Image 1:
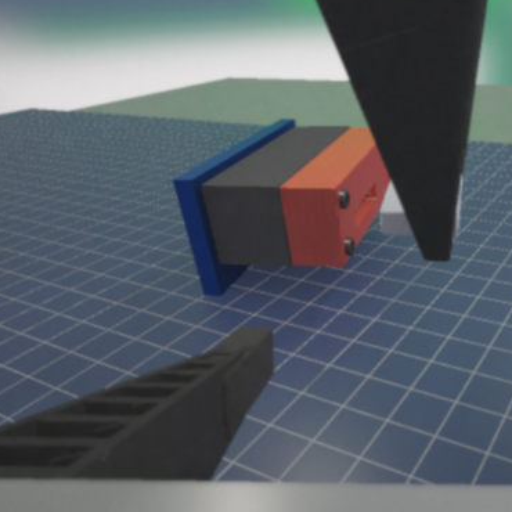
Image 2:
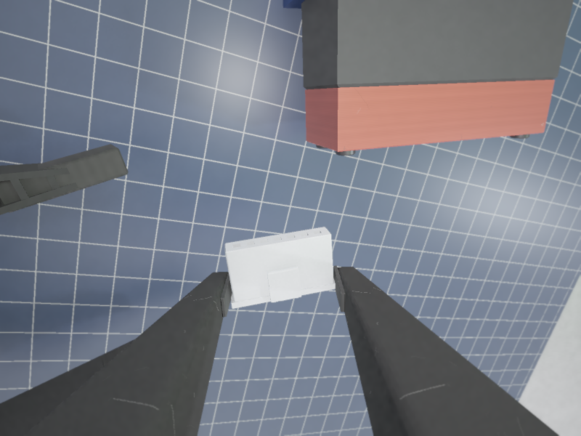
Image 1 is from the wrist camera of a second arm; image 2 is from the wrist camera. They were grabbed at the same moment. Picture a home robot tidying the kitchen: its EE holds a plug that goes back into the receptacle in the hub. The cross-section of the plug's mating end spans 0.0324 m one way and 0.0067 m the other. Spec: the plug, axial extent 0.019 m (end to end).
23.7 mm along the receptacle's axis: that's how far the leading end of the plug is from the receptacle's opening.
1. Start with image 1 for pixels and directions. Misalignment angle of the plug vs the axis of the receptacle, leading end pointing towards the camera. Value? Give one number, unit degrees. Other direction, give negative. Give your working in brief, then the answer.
If it were straight, the plug would be seen about 77° from end-on
It's seen about 80° from end-on
Its rear end leans 80 - 77 = 3° farther from the camera, so its leading end points closer to the camera
Answer: +3
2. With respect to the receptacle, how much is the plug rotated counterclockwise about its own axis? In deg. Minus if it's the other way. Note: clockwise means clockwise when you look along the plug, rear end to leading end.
+7
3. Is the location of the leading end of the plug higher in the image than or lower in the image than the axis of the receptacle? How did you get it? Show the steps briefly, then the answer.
Leading end at (389, 195), receptacle at (366, 204)
Gap along the axis ≈ 23.7 mm
Pushed straight in, it lands at (308, 193)
Its miss has a component of 9.0 px up in the image
Scale that way ≈ 2.97 px/mm
Offset = 9.0 / 2.97 = 3.0 mm
Answer: Higher
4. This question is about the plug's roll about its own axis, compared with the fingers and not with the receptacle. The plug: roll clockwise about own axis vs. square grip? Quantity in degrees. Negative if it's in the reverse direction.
+10
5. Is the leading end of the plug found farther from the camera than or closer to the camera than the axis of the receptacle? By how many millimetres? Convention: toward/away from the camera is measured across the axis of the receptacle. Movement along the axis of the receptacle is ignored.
Closer, 62.7 mm
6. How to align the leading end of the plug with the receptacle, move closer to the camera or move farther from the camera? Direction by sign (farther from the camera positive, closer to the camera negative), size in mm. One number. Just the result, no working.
+62.7
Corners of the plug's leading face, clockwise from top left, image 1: (396, 160), (398, 181), (381, 235), (379, 212)
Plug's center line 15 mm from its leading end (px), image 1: (444, 195)
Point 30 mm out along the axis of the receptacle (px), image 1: (440, 205)
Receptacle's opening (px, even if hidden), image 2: (398, 137)
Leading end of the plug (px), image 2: (277, 238)
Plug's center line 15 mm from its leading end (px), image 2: (282, 281)
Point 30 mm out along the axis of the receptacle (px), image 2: (393, 210)
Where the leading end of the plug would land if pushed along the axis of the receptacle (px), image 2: (273, 161)
